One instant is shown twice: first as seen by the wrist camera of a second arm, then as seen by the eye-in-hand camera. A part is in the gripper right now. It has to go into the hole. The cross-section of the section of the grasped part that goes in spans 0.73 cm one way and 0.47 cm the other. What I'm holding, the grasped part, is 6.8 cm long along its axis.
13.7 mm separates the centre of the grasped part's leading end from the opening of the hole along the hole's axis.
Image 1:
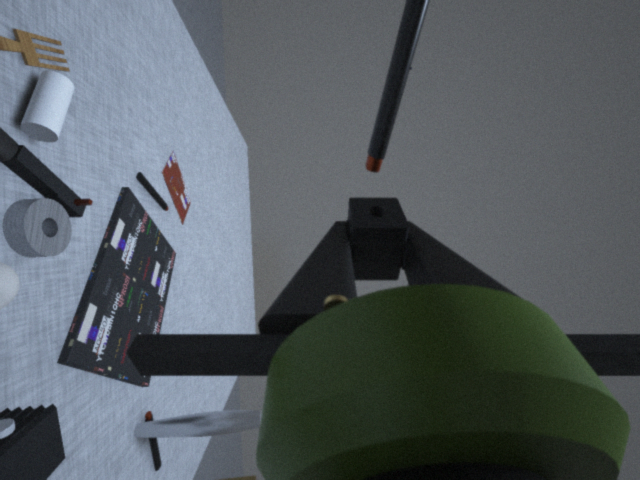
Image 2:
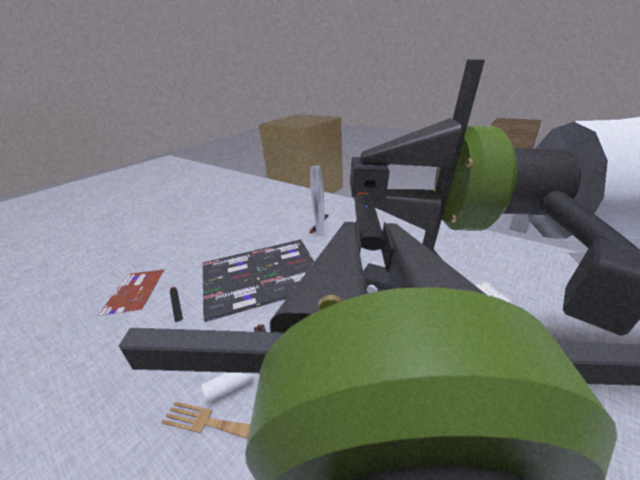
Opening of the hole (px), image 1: (377, 211)
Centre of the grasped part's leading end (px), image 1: (372, 168)
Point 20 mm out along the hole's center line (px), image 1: (384, 156)
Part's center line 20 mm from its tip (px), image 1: (388, 106)
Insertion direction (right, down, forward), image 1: [0.00, 0.81, 0.59]
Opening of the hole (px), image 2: (370, 184)
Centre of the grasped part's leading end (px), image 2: (362, 196)
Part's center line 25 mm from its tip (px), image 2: (365, 209)
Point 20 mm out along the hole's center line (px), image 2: (374, 197)
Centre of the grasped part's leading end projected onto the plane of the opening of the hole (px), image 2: (360, 187)
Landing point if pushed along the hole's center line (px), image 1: (368, 203)
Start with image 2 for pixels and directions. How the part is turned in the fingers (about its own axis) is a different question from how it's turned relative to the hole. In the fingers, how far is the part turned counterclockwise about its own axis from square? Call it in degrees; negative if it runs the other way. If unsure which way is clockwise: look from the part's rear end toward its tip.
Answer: -1
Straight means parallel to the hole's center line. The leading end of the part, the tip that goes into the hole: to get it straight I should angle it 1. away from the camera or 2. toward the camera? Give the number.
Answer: 2
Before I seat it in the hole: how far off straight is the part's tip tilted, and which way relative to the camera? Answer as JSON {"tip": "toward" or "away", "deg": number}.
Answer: {"tip": "away", "deg": 10}
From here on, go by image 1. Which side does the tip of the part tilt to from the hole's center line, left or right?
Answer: Left
